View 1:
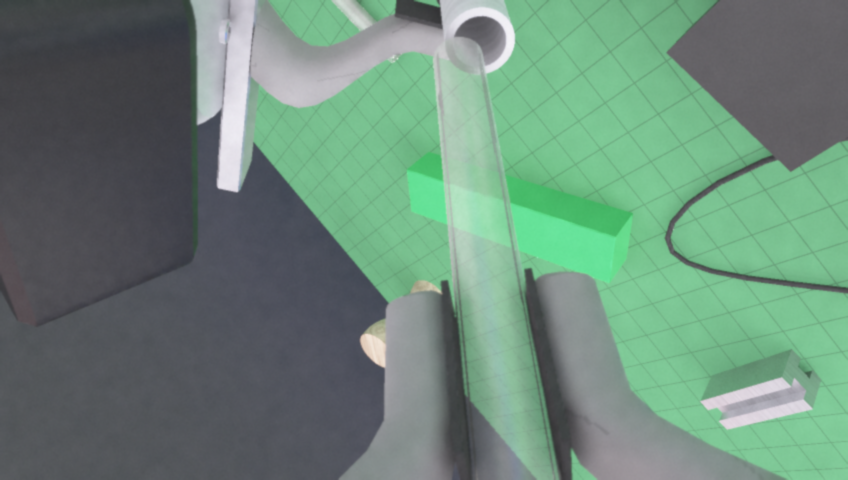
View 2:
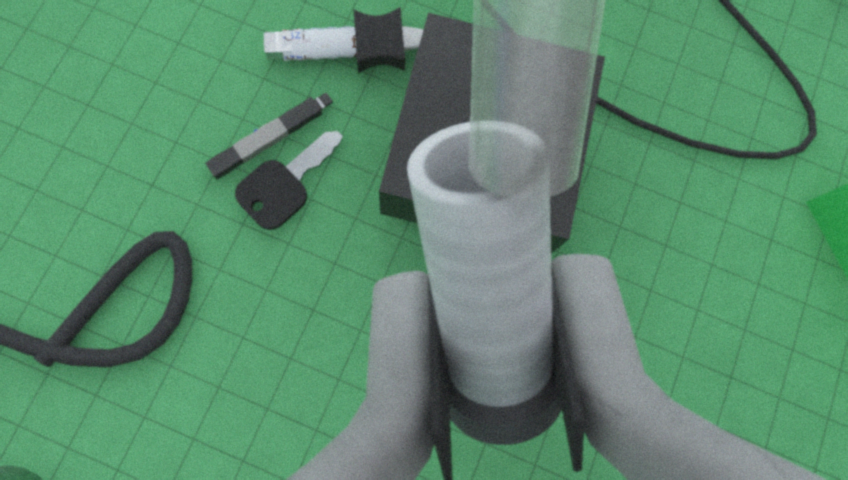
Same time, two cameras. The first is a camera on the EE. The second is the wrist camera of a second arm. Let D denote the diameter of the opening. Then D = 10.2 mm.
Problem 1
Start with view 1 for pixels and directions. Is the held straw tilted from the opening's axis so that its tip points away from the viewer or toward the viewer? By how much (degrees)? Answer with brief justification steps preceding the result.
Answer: If it were straight, the held straw would be seen about 25° from end-on
It's seen about 33° from end-on
Its tail end leans 33 - 25 = 8° away from the viewer, so its tip points toward the viewer
Answer: 8° toward

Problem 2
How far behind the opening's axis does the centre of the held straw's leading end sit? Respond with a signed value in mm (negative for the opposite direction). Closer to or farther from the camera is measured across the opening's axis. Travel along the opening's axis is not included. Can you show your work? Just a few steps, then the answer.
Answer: View 1: tip at x=458, y=59, opening at x=479, y=42
View 2: tip at x=523, y=167, opening at x=476, y=159
Let g be the gap along the axis, d the offset away from view 1's camera, and s the offset to the right in view 1
s ≈ -4.6 mm
In view 1 it looks 2.1 mm out along the axis: 0.41 g + 0.91 d + 0.04 s = 2.1
In view 2 it looks -1.2 mm out along the axis: 0.81 g + 0.26 d + 0.52 s = -1.2
Solving: g = 0.8 mm, d = 2.2 mm
Answer: 2.2
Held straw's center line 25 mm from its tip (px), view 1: x=469, y=144
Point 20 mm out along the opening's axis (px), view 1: x=490, y=92
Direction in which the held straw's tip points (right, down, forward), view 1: [-0.04, -0.74, 0.67]
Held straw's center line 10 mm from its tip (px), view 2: x=533, y=60
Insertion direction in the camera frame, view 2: [0.15, 0.74, 0.66]
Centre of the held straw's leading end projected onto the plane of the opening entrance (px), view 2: x=523, y=174
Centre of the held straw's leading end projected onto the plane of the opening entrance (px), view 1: x=457, y=57
